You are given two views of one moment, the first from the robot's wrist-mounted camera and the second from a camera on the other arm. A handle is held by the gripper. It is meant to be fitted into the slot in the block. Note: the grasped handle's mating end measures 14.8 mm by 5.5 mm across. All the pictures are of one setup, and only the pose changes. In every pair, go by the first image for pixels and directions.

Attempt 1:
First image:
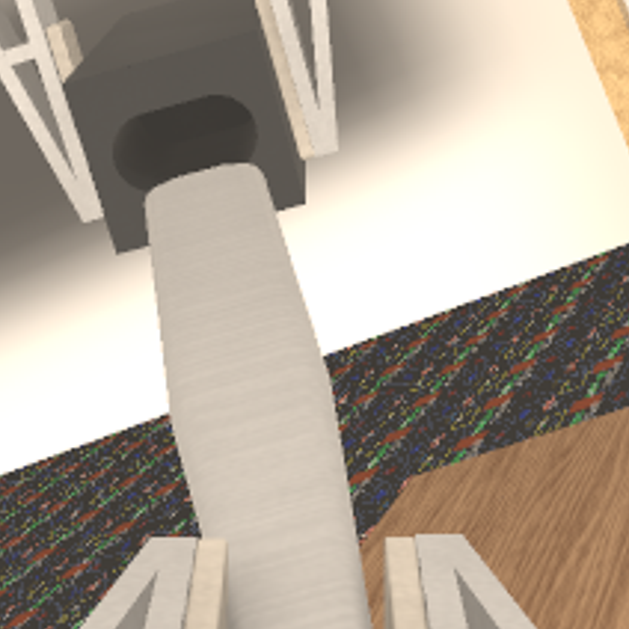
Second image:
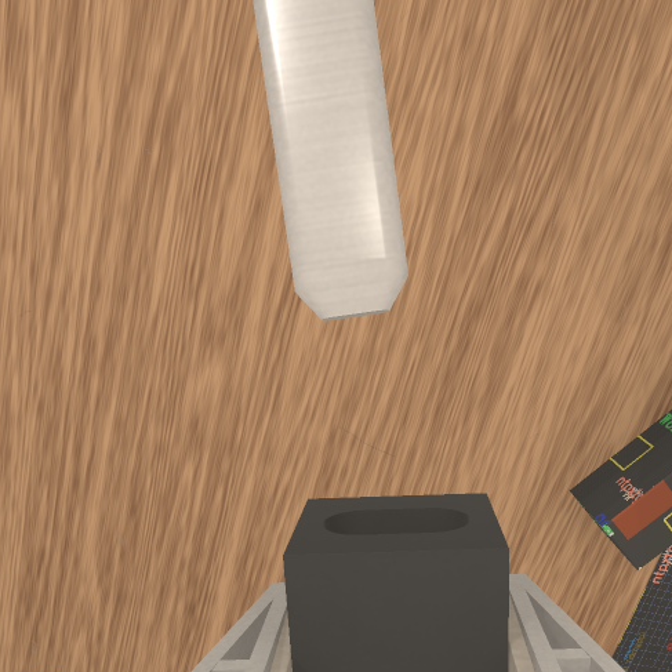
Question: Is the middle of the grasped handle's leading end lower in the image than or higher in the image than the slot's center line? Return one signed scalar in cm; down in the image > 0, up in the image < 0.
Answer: -0.1

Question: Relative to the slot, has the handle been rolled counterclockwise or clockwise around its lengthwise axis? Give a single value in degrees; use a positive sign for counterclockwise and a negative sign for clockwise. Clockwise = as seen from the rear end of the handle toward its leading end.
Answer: -1.5
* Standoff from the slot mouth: 2.8 cm

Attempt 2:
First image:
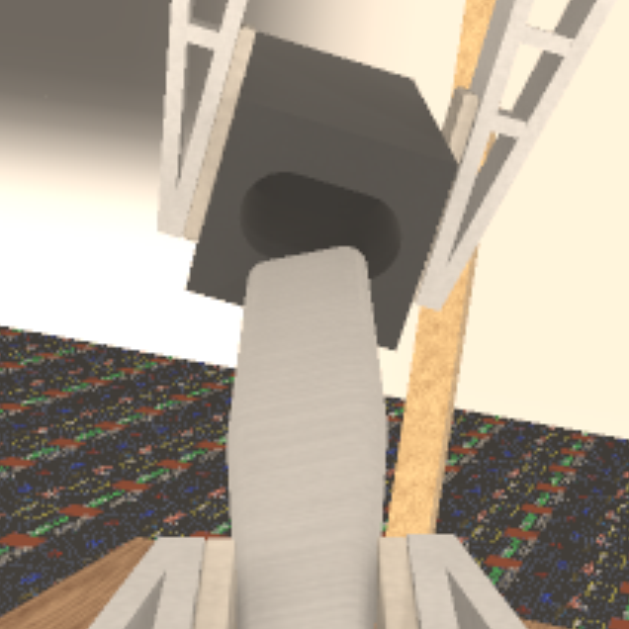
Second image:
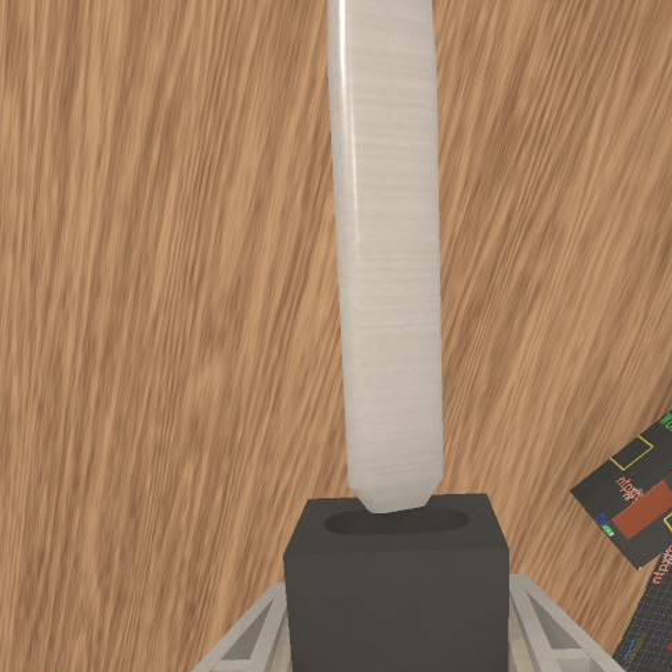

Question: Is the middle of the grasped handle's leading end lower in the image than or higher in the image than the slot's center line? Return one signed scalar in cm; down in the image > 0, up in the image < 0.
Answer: 0.5

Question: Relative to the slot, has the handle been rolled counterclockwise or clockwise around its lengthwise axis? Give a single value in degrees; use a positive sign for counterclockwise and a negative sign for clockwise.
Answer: 28.5
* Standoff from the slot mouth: 0.0 cm

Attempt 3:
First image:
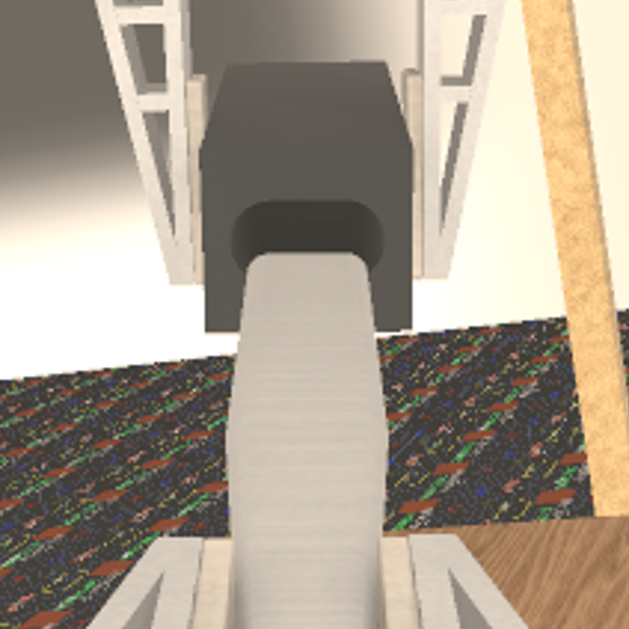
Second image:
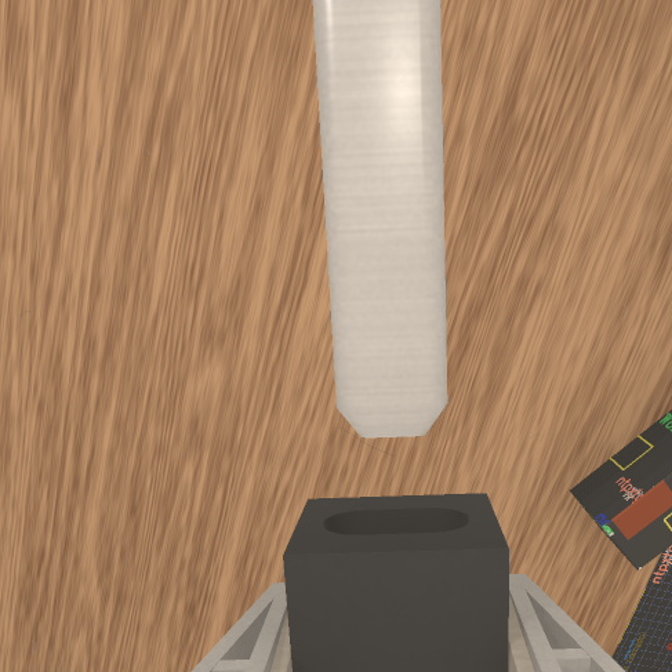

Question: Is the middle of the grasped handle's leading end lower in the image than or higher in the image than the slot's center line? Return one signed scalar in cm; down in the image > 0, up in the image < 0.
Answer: 0.0

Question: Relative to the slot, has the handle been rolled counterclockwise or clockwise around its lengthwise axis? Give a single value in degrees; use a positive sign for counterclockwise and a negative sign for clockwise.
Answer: 0.0
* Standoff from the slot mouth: 1.2 cm

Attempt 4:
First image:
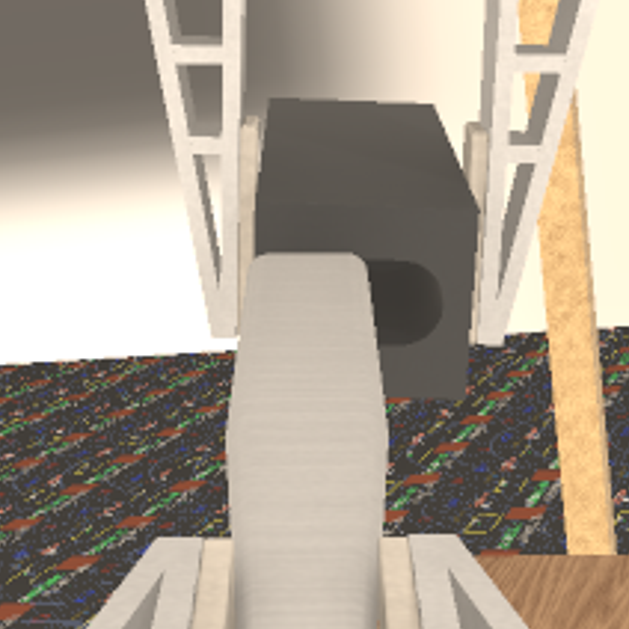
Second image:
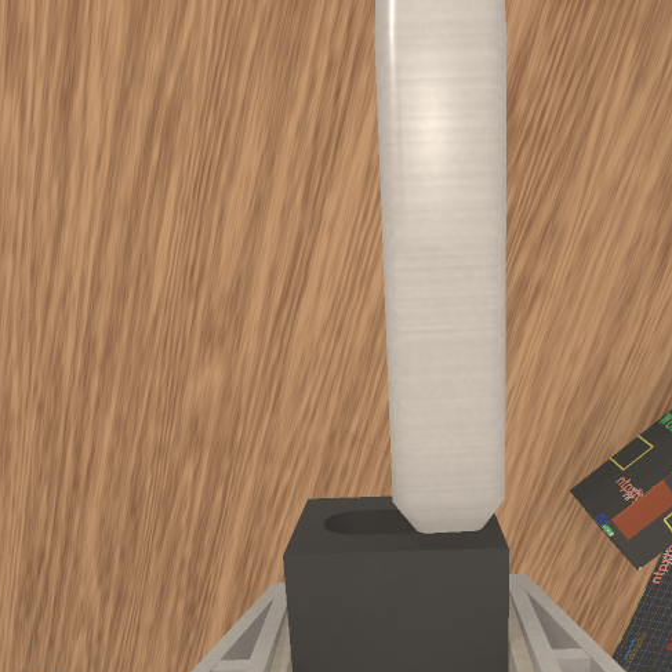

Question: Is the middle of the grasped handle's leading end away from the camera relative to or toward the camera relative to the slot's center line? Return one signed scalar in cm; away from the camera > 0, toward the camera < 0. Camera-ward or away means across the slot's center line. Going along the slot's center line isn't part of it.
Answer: -0.5

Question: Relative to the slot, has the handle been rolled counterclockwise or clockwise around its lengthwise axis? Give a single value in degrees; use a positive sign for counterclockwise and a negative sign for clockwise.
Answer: 3.1
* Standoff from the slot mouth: 0.0 cm

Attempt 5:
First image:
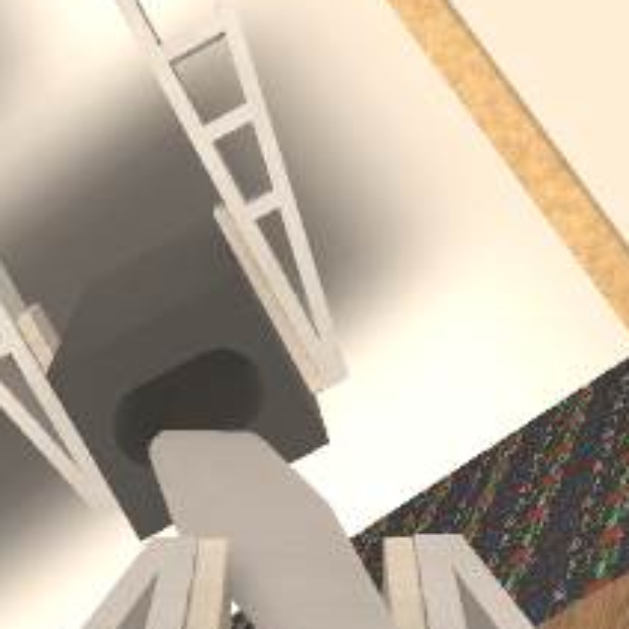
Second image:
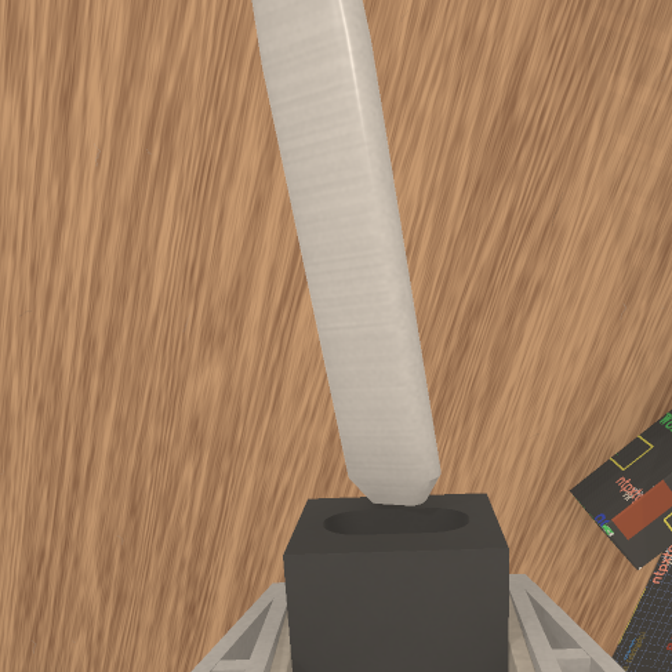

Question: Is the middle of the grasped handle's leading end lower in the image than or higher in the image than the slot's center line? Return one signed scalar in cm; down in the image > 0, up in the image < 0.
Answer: 0.5

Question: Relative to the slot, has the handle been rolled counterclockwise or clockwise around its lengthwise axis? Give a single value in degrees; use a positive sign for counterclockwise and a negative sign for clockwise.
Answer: -30.8
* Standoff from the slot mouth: 0.1 cm

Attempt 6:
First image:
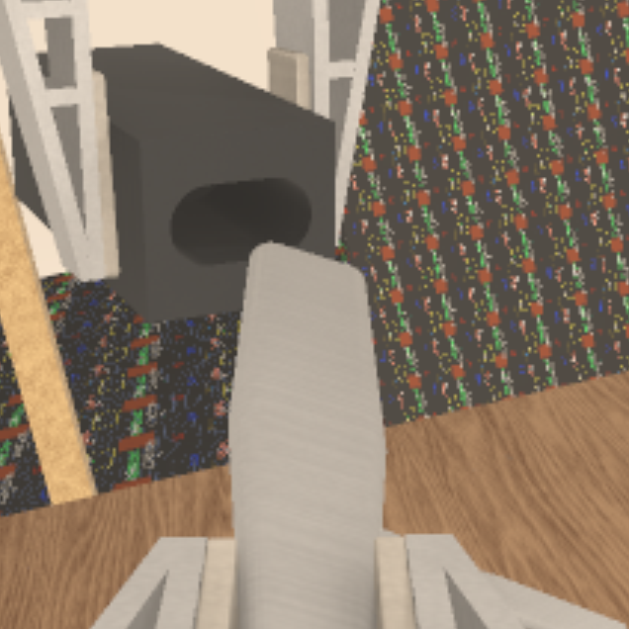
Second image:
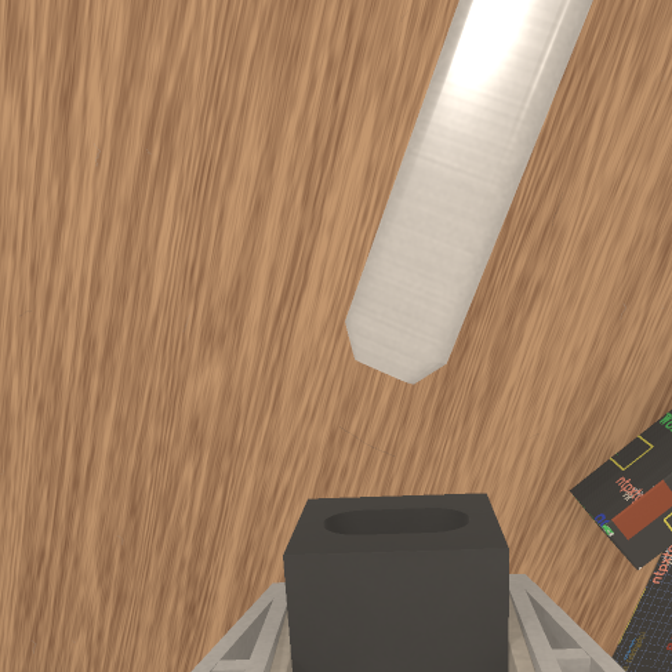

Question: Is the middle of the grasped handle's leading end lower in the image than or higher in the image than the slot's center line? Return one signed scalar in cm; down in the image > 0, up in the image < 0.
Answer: 0.1

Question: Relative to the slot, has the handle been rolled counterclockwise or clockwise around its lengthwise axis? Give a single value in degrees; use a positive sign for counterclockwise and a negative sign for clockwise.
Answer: -18.5
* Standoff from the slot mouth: 2.1 cm
